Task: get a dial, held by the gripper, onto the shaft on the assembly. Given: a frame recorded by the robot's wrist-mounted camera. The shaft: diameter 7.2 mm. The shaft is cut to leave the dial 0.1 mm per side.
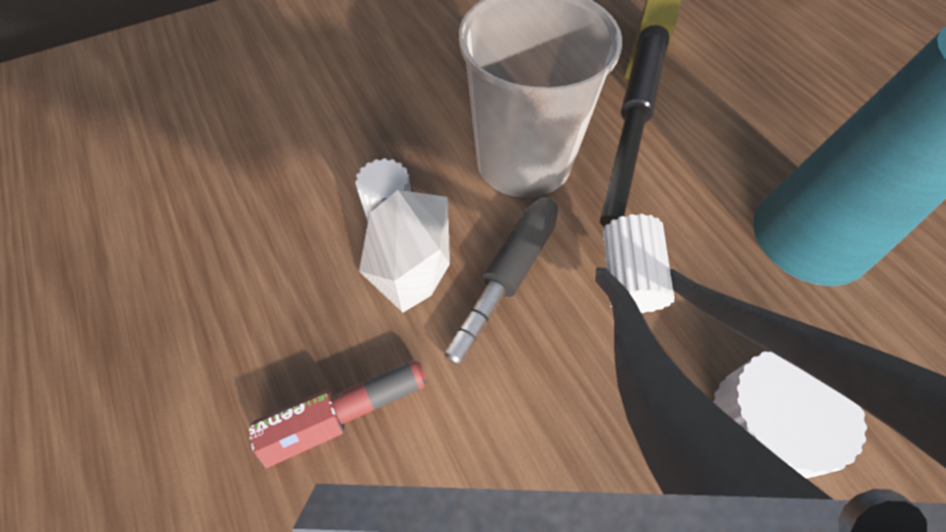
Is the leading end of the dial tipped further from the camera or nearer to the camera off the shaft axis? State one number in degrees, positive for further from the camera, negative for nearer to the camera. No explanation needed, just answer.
-6

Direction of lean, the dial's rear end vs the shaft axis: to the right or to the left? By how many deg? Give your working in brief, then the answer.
Leading end at (632, 229)
20 mm back along its center line: (640, 290)
If it were straight, that would be at (620, 284)
The difference has a component of 20.1 px to the right
At about 3.69 px/mm, that's 20.1 / 3.69 = 5.4 mm
Its rear end leans asin(5.4 / 20) = 16° that way, so its leading end points to the left
Final answer: right, 16 degrees

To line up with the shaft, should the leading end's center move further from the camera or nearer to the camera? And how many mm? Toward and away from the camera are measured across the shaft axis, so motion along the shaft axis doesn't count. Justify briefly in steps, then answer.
Leading end at (632, 229), shaft at (611, 222)
Gap along the axis ≈ 3.7 mm
Pushed straight on, it lands at (634, 219)
Its miss has a component of 6.6 px nearer to the camera
Scale that way ≈ 2.0 px/mm
Offset = 6.6 / 2.0 = 3.3 mm
Final answer: further, 3.3 mm

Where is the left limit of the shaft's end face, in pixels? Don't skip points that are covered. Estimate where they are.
(599, 220)

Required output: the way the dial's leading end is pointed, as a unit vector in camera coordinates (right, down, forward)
[0.03, -0.90, 0.43]

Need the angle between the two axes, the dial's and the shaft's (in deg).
17 degrees
